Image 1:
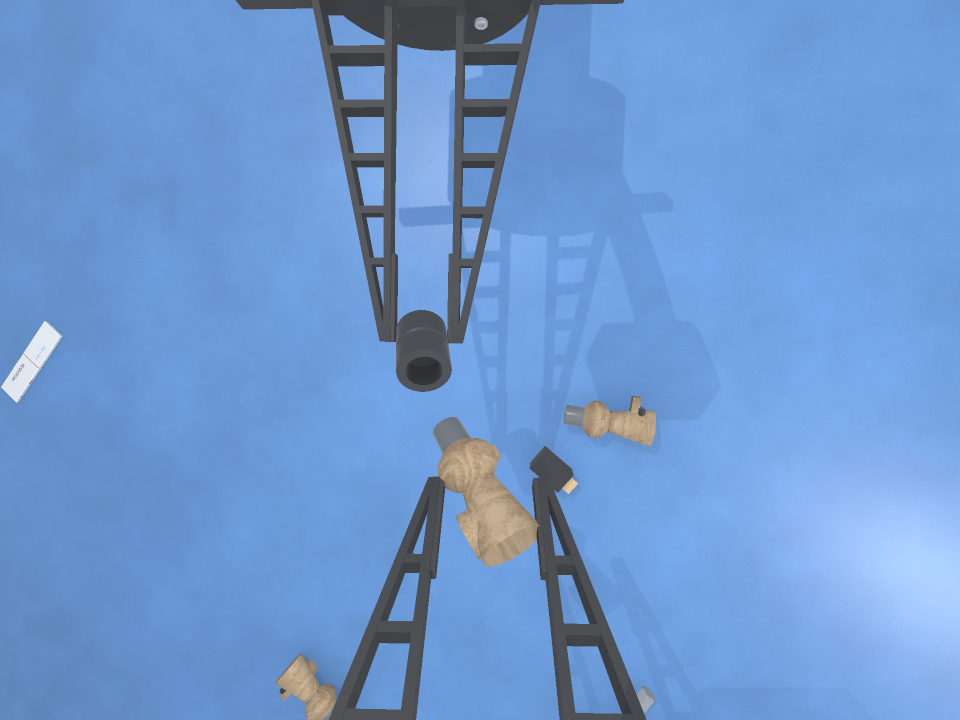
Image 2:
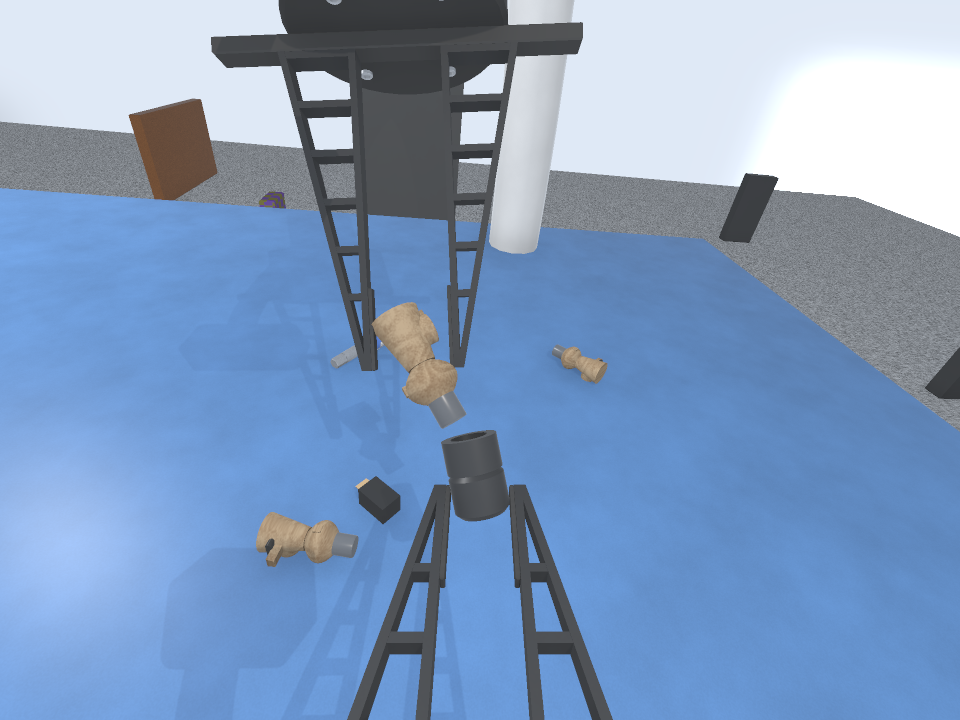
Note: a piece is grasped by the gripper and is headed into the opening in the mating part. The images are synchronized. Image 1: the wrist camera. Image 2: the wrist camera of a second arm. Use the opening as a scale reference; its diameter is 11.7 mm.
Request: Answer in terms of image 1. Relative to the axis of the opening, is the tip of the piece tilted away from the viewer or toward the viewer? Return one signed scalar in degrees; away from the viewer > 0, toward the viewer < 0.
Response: -8

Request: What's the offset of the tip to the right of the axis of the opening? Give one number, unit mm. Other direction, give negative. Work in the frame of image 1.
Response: 5.6

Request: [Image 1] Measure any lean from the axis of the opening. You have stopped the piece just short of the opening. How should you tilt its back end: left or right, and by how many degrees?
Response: Left, 19°

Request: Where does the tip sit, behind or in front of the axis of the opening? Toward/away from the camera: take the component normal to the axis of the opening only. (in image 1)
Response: Behind
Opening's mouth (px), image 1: (424, 371)
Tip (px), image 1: (446, 427)
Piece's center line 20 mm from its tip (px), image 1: (472, 473)
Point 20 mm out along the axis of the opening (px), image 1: (427, 416)
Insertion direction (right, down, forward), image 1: [-0.14, -0.62, 0.77]
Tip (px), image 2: (454, 421)
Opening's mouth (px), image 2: (468, 436)
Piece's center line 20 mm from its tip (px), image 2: (427, 374)
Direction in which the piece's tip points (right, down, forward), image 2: [0.51, 0.85, -0.14]
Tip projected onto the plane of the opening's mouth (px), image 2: (455, 429)
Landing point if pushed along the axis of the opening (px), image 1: (445, 421)
